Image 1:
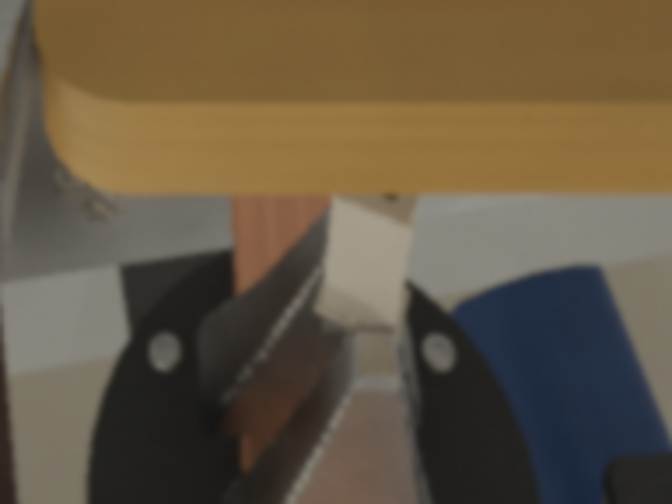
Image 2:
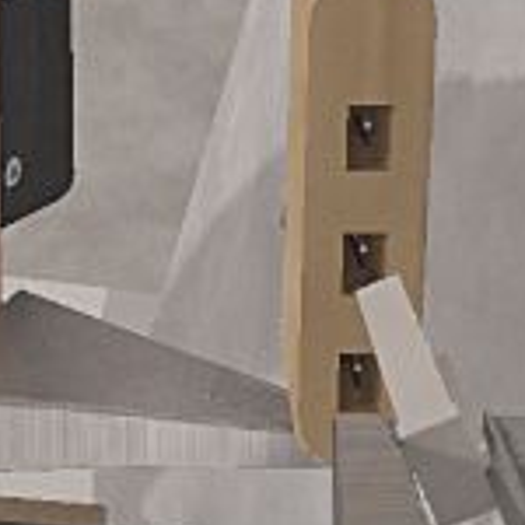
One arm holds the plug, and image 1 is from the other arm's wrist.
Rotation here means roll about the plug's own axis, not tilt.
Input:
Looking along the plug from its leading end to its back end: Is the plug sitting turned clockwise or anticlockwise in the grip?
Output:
clockwise

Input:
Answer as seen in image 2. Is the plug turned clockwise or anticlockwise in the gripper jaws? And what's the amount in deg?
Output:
anticlockwise, 23.5°

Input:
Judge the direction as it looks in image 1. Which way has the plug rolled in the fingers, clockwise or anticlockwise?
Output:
clockwise

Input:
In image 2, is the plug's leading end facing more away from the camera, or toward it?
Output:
away

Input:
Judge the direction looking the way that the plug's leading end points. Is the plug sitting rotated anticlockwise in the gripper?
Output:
yes
